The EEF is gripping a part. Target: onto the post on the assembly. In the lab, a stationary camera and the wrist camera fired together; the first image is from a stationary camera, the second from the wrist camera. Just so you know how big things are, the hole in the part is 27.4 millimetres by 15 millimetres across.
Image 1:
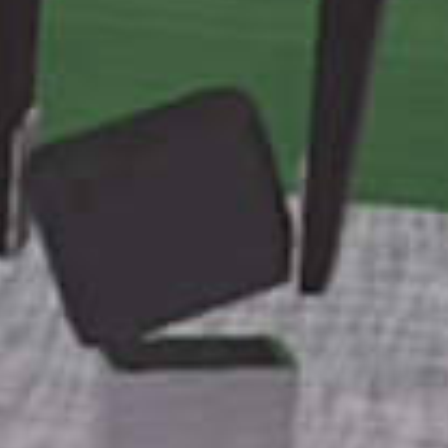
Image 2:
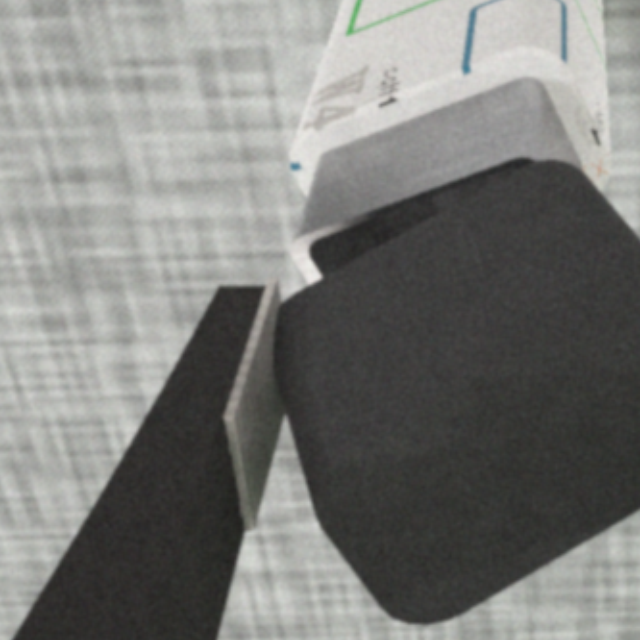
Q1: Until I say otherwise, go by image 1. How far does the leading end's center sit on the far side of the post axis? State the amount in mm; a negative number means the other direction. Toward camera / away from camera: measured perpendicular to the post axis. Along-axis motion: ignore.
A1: 1.1

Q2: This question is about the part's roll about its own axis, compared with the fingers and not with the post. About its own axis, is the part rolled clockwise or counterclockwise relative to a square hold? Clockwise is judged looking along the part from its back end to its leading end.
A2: counterclockwise

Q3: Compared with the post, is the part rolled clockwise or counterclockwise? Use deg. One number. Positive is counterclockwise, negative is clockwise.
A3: -1

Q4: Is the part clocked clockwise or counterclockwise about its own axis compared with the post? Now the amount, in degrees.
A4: clockwise, 1°

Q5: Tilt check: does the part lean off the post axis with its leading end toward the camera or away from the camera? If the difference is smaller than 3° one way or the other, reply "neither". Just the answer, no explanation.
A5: neither

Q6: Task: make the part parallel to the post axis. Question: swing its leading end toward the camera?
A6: yes

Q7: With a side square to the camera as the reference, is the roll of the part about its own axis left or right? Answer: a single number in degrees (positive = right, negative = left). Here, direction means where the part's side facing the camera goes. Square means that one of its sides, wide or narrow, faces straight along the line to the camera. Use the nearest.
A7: 6

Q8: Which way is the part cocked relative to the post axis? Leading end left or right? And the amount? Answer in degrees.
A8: right, 20°

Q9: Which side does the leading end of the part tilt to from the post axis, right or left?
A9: right
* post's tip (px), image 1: [198, 353]
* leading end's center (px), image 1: [186, 294]
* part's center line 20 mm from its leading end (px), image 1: [144, 158]
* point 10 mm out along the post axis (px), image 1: [203, 282]
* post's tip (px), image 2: [437, 254]
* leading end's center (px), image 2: [455, 309]
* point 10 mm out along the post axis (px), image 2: [428, 317]
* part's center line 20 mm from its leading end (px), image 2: [524, 436]
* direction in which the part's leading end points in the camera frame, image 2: [-0.34, -0.45, 0.83]
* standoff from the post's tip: 7.8 mm
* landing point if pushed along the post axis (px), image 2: [461, 260]
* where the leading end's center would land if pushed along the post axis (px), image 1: [182, 349]

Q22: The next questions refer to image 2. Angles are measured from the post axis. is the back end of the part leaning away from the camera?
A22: no

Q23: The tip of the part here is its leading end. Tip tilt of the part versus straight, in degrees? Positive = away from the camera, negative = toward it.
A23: +8°

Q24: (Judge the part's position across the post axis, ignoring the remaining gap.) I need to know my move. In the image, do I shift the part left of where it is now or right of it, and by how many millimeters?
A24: Left of it, 2.3 mm

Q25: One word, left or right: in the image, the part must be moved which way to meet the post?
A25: left
